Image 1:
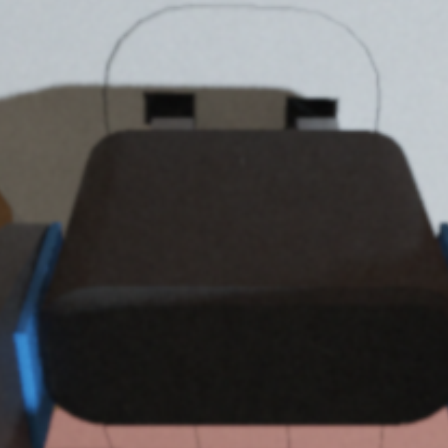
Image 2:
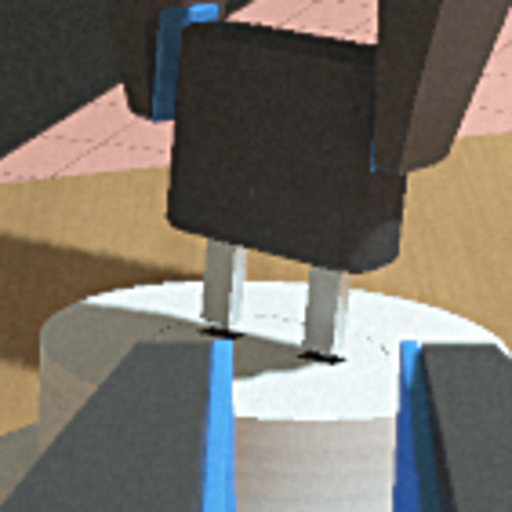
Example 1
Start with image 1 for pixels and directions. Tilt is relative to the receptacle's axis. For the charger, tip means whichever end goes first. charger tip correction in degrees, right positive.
3

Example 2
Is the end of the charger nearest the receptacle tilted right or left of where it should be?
left

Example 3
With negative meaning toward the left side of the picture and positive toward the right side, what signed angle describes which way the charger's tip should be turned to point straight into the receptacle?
+3°

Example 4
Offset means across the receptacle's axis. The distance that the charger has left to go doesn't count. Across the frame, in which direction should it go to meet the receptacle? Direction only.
left

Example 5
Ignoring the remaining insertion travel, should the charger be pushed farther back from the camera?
No.

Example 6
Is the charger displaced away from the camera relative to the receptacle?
Yes
